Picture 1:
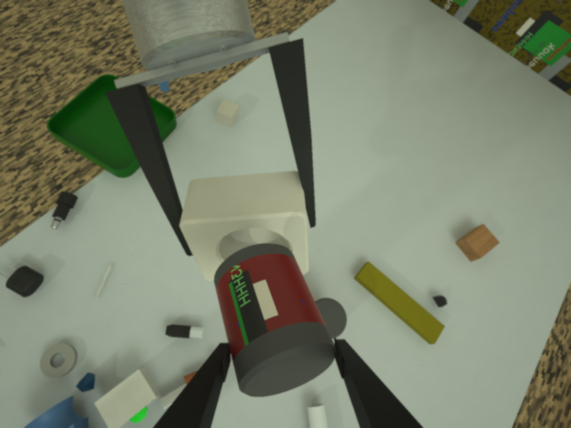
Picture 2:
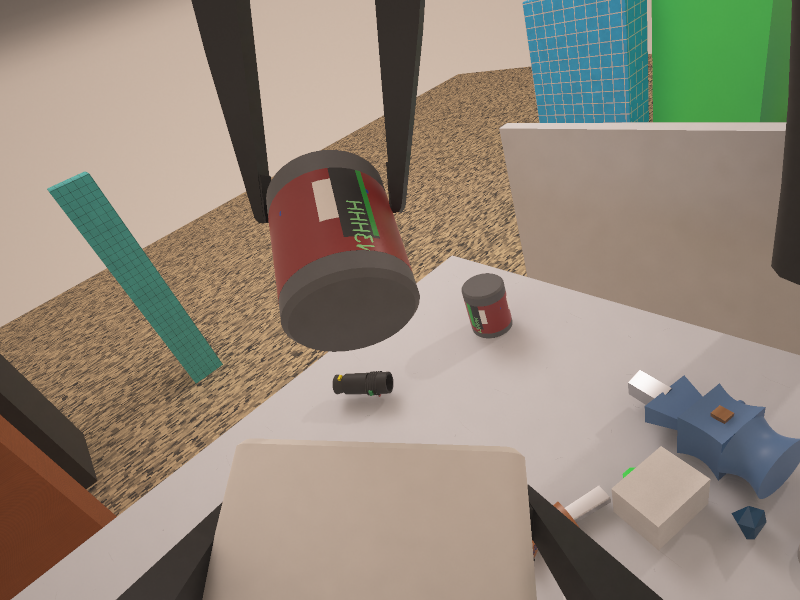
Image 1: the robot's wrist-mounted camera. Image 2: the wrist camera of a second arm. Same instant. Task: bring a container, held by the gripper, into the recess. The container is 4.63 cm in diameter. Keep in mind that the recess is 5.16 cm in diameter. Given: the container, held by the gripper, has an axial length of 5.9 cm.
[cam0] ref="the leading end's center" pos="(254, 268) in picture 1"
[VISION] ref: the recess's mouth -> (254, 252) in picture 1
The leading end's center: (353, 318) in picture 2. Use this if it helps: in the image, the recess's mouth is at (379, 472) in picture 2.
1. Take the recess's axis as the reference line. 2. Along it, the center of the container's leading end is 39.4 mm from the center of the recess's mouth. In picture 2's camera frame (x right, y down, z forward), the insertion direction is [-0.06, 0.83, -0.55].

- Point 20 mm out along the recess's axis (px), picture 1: (253, 276)
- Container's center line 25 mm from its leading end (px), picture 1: (267, 307)
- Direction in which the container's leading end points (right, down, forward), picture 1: [-0.32, -0.68, 0.66]
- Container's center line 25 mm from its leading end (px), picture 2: (340, 260)
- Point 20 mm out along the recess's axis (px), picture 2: (384, 416)
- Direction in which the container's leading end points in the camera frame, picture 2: [0.23, 0.79, -0.56]
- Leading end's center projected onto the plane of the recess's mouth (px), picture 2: (337, 438)
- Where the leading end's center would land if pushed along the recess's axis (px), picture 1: (256, 216)
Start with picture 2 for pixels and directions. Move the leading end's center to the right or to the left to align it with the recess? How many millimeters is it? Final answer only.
14.0 mm right
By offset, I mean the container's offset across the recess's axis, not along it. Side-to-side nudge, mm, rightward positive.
14.0 mm
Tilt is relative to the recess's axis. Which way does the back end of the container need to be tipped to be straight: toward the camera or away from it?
The back end needs to be tipped toward the camera.
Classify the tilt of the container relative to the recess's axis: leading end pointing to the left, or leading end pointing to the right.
Right
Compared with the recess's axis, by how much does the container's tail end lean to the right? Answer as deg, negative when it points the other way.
-17
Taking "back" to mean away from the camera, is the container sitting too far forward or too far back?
too far forward
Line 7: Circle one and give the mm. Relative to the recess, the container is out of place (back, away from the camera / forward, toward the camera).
Forward, toward the camera, 36.6 mm
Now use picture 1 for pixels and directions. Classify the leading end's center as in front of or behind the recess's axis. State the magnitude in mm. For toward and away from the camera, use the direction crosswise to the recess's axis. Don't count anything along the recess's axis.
39.2 mm in front
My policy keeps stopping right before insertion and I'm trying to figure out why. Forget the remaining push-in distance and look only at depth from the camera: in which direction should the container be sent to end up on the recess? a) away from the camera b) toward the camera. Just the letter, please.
a
